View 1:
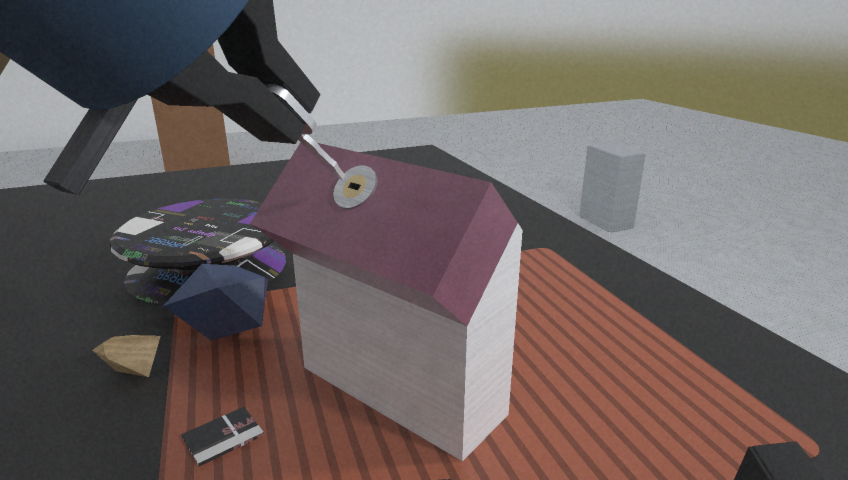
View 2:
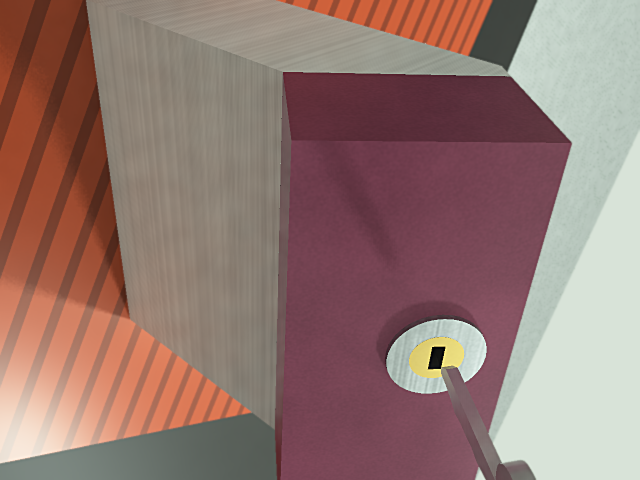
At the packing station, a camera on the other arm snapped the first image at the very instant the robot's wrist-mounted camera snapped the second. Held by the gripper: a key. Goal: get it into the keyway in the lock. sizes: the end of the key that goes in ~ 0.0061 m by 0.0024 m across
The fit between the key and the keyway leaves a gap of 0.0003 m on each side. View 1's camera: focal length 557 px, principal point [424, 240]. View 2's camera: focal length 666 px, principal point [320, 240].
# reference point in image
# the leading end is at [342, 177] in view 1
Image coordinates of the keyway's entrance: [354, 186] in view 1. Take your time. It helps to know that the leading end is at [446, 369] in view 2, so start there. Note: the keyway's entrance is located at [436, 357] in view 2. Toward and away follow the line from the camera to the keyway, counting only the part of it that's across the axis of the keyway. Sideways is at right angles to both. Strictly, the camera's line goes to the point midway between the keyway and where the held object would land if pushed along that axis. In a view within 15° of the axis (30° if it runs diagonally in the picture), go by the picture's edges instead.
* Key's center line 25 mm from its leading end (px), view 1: [308, 140]
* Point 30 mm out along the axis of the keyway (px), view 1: [314, 147]
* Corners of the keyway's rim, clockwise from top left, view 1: [350, 182], [361, 184], [358, 190], [347, 187]
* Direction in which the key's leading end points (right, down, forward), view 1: [0.46, 0.50, 0.73]
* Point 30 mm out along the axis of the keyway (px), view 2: [475, 475]
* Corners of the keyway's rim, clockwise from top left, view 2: [432, 346], [445, 346], [440, 368], [427, 369]
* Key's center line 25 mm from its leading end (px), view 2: [490, 466]
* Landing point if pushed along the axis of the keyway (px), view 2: [439, 348]
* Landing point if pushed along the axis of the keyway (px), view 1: [350, 184]
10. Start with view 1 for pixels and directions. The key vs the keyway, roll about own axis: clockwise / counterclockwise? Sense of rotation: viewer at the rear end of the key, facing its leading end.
Counterclockwise
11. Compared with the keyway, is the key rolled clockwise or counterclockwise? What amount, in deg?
Counterclockwise, 7°
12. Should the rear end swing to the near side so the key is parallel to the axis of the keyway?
Yes
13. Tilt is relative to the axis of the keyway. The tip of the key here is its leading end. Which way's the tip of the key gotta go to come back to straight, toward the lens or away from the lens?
Away
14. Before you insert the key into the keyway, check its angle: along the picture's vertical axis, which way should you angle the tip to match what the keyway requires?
Up
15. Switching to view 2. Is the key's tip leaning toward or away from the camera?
It's leaning away from the camera.
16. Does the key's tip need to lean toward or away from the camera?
It needs to lean toward the camera.
